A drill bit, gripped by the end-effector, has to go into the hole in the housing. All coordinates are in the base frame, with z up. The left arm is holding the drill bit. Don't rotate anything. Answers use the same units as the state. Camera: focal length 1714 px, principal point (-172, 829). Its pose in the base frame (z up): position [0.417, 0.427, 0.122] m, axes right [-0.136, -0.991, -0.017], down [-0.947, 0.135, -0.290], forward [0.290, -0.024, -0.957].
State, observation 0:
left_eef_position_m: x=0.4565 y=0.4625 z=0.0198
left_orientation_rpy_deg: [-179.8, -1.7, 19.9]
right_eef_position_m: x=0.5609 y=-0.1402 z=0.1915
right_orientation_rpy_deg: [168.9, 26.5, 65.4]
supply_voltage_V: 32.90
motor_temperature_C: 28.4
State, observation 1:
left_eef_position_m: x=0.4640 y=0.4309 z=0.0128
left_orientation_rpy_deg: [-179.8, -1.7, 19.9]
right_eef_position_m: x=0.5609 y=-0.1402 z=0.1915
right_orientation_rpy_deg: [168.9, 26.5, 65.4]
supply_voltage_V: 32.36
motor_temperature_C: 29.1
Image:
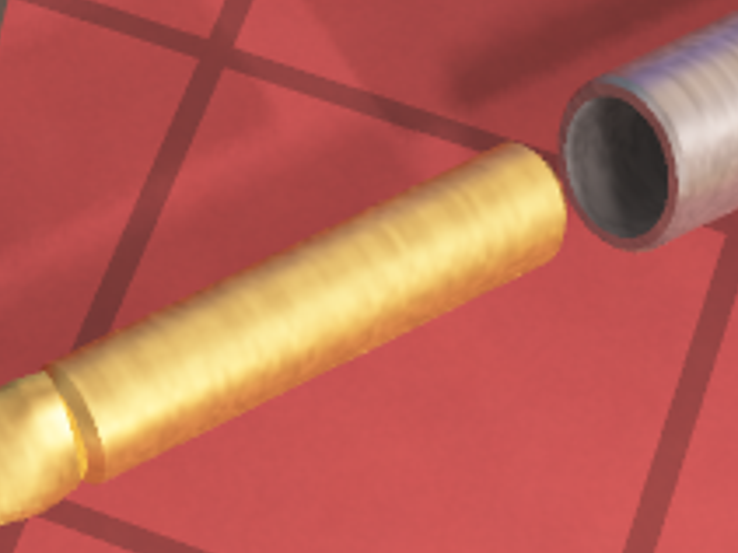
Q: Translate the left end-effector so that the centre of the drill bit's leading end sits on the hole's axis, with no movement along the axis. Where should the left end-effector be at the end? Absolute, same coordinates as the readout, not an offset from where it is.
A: x=0.4640 y=0.4309 z=0.0115
